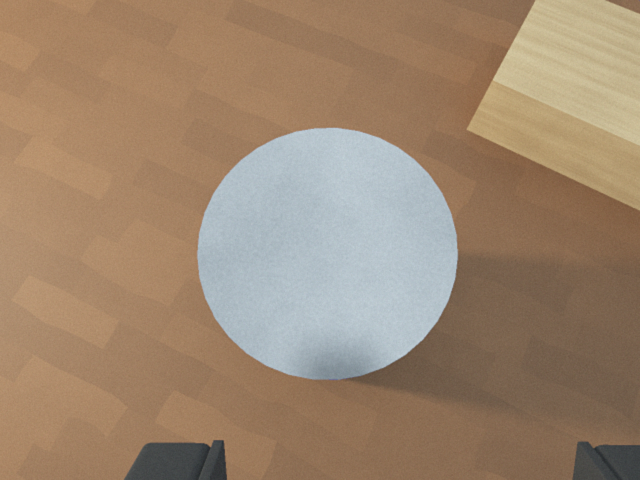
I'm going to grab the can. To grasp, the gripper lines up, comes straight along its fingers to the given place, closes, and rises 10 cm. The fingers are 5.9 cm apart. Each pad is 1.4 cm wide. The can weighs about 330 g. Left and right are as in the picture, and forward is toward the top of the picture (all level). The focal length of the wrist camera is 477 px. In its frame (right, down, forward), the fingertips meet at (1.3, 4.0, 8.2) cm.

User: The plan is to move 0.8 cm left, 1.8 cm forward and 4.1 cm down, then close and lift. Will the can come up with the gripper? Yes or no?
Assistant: No

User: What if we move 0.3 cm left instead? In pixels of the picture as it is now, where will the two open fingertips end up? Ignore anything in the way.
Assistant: (210, 472) and (553, 474)

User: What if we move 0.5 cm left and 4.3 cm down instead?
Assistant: (245, 438) and (473, 440)
